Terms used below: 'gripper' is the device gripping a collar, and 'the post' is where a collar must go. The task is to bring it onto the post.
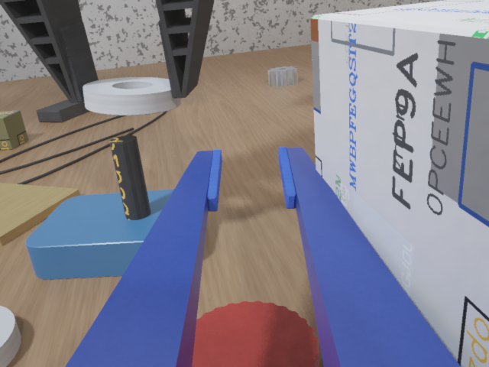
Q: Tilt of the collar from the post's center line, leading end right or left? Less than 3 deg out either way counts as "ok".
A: Left

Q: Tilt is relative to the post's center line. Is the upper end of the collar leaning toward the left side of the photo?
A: No

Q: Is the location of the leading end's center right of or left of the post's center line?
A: Right

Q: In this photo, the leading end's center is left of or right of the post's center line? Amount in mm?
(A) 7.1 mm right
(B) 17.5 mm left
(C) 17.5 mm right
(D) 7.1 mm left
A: A
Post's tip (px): [123, 139]
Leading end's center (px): [134, 104]
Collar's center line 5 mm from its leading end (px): [133, 91]
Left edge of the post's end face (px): [109, 141]
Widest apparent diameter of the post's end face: 28 px
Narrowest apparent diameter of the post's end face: 7 px
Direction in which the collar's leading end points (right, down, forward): [-0.01, 0.92, 0.39]
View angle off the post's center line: 75 deg
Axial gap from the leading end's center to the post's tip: 13.8 mm
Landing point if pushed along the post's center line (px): [140, 136]
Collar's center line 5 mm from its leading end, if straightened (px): [131, 91]
